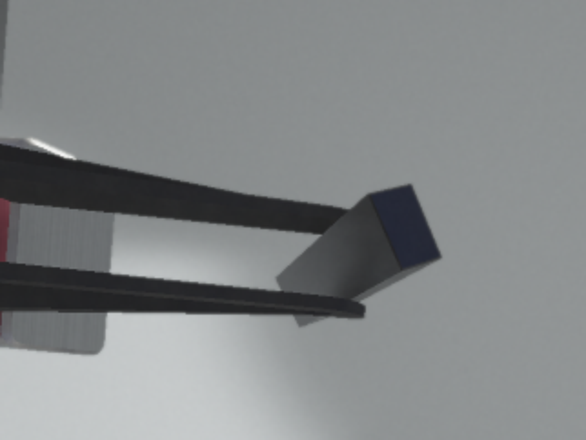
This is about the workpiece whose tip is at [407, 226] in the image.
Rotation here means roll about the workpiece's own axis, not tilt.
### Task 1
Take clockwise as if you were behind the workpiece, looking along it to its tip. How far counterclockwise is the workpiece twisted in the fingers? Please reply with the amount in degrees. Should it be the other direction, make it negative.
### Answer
-28
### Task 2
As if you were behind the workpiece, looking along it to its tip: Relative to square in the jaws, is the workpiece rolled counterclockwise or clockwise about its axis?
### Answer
clockwise
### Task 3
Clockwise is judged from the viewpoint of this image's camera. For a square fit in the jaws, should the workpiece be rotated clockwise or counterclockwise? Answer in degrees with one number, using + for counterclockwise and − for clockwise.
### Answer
-28
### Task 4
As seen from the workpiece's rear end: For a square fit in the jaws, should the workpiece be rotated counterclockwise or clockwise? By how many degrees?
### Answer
counterclockwise, 28°
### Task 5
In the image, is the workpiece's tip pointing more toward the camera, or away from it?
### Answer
toward
